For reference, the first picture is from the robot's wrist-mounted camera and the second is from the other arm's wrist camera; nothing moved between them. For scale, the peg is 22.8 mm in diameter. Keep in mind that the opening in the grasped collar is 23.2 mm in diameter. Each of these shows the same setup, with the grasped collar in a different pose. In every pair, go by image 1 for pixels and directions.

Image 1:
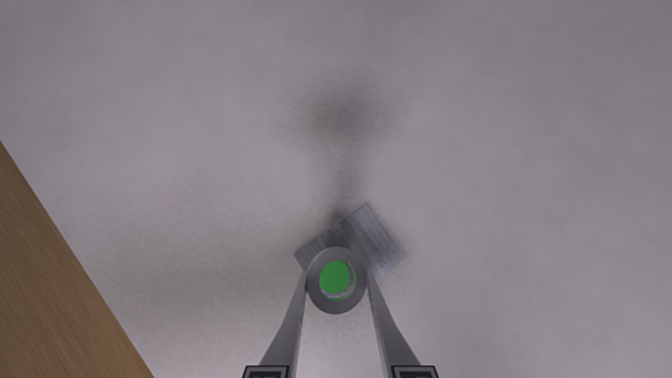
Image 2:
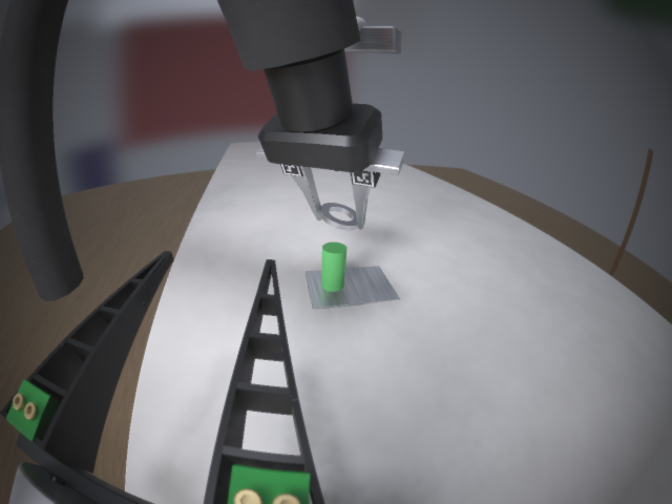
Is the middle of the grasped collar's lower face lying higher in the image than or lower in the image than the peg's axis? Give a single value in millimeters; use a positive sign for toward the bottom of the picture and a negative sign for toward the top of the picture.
-5.4
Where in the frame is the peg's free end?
x=333, y=277

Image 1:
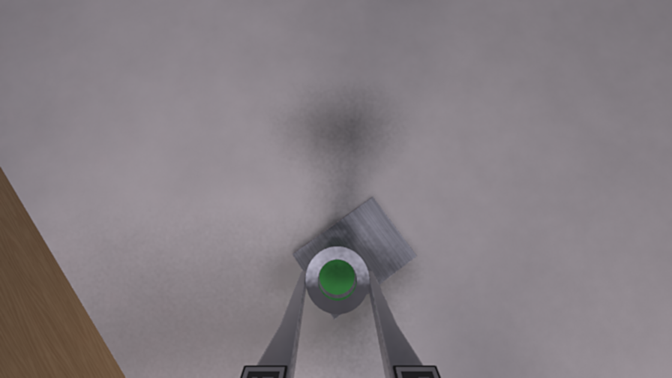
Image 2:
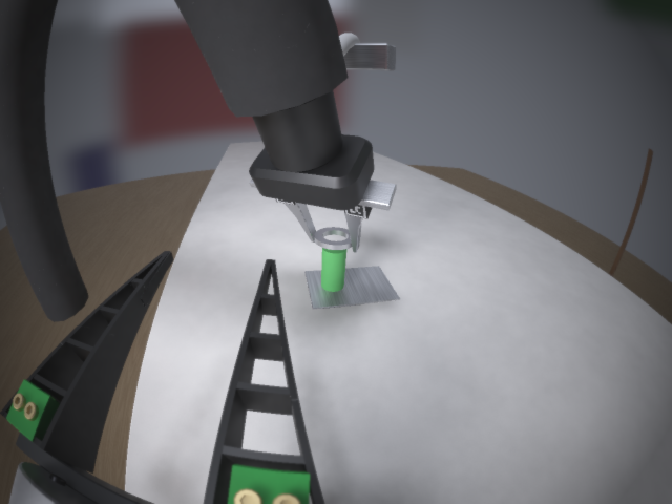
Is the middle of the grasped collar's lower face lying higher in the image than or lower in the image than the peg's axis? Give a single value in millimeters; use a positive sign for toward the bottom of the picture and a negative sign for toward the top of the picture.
0.0
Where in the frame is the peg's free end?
x=337, y=275

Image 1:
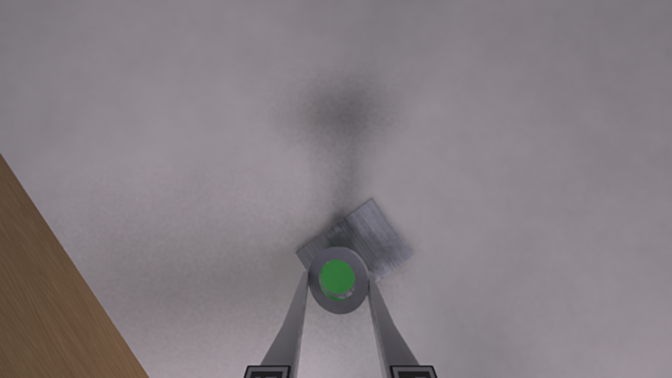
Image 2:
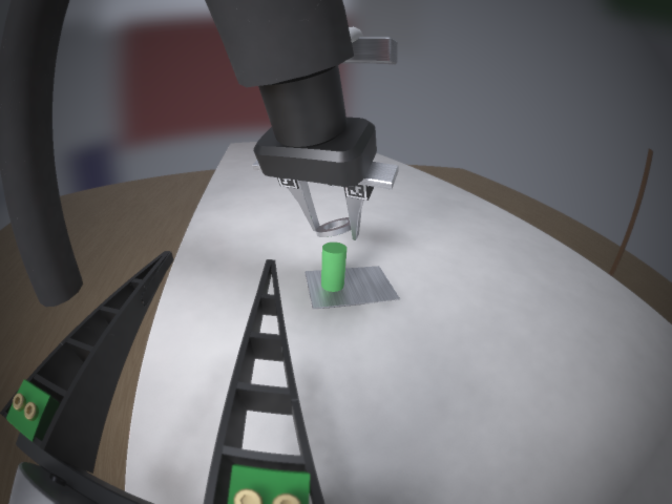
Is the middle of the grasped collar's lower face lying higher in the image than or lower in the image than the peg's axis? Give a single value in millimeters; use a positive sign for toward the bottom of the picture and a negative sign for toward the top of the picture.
-2.8
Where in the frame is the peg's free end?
x=338, y=276
